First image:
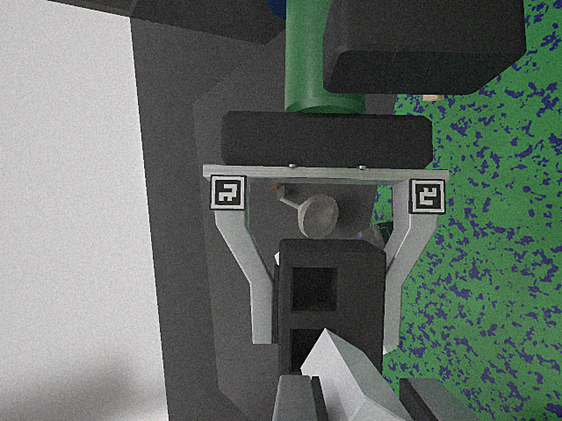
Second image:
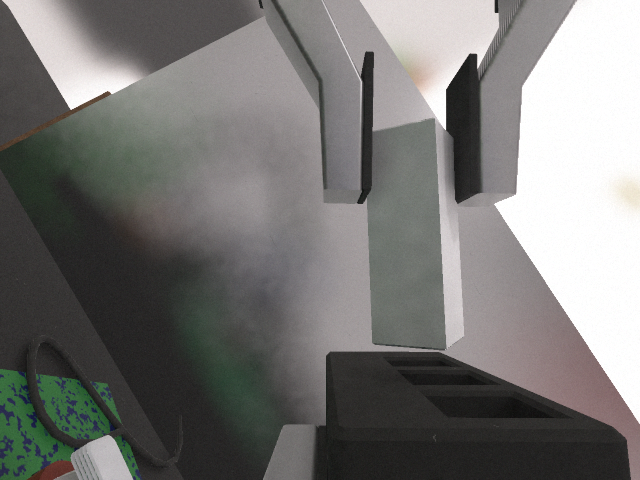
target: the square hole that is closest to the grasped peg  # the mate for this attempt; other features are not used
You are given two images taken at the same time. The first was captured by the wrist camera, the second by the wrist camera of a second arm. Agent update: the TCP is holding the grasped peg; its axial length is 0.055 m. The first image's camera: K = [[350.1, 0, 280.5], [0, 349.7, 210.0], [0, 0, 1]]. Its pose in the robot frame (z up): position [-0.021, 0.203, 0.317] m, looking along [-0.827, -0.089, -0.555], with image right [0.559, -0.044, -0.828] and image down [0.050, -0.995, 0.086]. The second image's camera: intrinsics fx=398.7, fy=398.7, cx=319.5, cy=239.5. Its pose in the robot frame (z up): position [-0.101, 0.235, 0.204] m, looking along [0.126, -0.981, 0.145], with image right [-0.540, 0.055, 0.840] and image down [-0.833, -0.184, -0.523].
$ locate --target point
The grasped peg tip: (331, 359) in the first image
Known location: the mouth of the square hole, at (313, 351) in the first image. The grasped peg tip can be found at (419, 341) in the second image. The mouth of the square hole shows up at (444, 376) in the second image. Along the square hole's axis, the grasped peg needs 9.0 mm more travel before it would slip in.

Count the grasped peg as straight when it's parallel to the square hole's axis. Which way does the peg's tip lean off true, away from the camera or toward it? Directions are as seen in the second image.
Away
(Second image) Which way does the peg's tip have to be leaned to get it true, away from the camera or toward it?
Toward
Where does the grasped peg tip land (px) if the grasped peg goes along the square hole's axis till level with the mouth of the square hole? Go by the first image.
(328, 349)
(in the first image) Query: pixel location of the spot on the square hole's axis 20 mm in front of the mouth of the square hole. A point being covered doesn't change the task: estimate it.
(320, 376)
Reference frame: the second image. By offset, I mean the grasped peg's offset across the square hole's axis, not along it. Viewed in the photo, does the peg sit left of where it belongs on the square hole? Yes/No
Yes
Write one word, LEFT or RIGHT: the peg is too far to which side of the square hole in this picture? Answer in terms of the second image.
LEFT
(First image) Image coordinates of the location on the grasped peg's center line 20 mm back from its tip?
(343, 382)
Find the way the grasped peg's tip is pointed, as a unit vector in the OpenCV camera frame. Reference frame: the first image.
[-0.05, 0.03, 1.00]
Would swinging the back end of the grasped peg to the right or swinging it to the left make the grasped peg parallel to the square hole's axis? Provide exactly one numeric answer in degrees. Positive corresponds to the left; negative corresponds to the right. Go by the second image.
0
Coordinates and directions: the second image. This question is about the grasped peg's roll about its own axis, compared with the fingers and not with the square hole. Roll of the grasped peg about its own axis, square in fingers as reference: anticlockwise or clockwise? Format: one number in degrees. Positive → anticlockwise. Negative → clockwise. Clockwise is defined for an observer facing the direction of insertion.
-31
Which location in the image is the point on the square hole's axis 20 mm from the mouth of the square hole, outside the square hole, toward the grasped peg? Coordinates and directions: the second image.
(440, 298)
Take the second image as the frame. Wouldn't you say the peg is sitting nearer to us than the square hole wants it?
Yes
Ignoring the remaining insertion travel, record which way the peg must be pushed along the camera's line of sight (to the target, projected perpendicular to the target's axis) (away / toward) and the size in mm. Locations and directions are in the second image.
Away, 2.7 mm
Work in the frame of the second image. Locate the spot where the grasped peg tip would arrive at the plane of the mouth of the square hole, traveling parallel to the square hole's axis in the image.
(420, 377)
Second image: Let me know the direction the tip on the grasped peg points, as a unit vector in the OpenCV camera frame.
[0.03, 1.00, -0.07]
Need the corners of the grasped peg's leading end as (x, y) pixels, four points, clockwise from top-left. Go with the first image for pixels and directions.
(325, 329), (361, 352), (338, 389), (302, 366)
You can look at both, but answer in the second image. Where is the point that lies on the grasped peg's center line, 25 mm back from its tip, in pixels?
(415, 245)
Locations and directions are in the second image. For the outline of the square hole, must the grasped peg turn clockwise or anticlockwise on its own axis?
Anticlockwise
